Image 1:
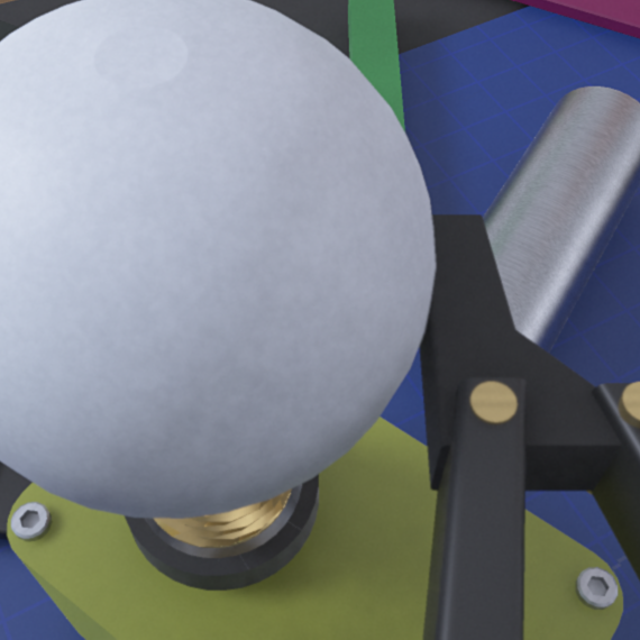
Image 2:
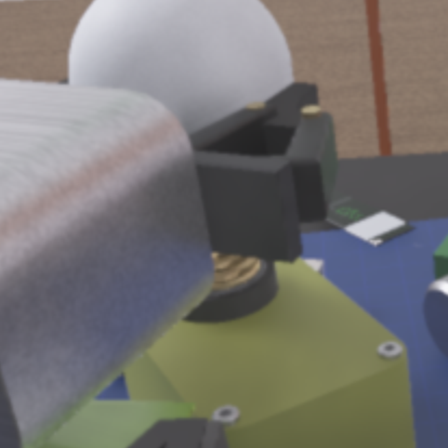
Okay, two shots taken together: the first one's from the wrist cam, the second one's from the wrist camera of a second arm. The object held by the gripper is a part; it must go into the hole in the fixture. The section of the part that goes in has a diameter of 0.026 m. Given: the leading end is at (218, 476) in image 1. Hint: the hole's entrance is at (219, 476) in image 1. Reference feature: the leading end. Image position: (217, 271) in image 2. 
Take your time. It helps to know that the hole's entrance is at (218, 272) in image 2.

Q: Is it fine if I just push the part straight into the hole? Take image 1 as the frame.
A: Yes. It's lined up and straight, so guide it straight in.
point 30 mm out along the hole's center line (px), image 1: (201, 387)
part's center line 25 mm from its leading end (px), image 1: (204, 404)
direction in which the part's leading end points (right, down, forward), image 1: [-0.01, 0.57, 0.82]
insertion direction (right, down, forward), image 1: [0.00, 0.57, 0.82]
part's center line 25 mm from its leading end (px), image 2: (204, 194)
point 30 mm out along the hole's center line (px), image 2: (201, 178)
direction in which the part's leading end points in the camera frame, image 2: [0.03, 0.88, 0.47]
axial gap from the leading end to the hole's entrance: 0.3 mm
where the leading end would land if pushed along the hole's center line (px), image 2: (217, 272)
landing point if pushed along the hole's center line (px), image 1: (218, 477)
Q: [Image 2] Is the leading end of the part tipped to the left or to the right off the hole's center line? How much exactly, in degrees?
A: 1° left
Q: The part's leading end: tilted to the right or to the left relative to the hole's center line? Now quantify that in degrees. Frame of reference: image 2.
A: 1° left
